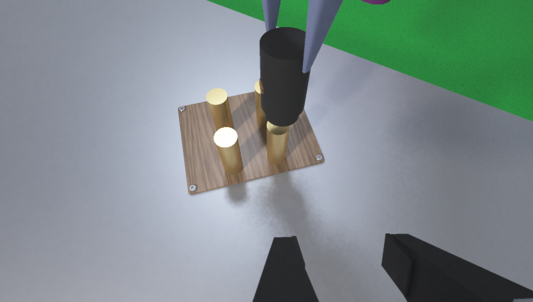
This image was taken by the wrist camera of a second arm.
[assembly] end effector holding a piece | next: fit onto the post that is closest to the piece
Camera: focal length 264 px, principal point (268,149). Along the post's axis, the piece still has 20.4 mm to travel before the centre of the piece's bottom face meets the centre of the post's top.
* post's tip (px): (278,125)
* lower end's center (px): (281,113)
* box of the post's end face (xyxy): [266, 116, 289, 135]
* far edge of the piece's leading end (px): (282,101)
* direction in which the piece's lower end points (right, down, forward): [-0.01, 0.56, 0.83]
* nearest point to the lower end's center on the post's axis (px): (278,111)
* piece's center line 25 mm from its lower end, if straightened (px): (283,92)
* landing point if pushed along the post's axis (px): (280,127)
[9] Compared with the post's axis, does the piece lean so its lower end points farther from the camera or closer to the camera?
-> closer
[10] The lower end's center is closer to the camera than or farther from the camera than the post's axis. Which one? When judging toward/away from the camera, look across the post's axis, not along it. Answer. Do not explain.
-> closer
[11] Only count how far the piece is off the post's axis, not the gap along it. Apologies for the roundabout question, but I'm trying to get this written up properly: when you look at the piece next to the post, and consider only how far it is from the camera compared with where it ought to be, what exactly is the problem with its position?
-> It's too close to the camera
